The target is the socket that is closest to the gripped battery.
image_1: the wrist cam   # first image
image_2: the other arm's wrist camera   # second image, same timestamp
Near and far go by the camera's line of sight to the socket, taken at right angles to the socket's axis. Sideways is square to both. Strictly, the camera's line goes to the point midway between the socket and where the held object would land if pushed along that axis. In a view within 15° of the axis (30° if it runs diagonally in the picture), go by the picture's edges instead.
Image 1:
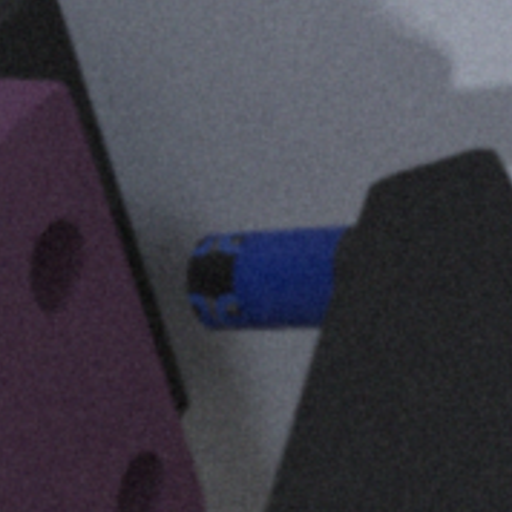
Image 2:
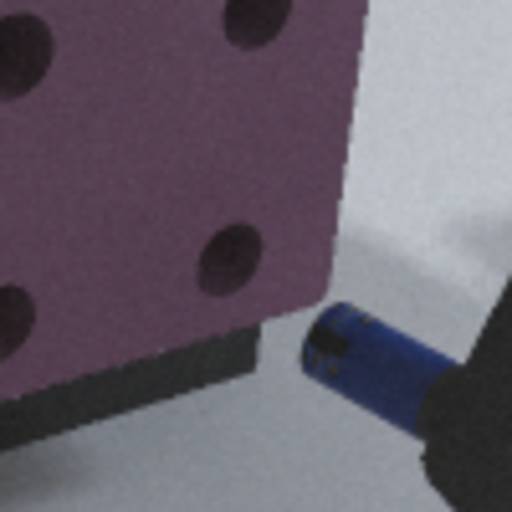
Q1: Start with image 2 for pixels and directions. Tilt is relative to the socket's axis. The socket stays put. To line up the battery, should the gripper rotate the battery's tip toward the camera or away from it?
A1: Rotate the tip 7.3° away from the camera.
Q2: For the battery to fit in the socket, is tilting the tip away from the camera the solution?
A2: Yes
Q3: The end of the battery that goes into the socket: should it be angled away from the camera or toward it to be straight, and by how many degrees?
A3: Away from the camera, 7.3°
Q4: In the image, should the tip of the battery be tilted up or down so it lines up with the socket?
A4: up
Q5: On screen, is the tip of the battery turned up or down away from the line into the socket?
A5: down
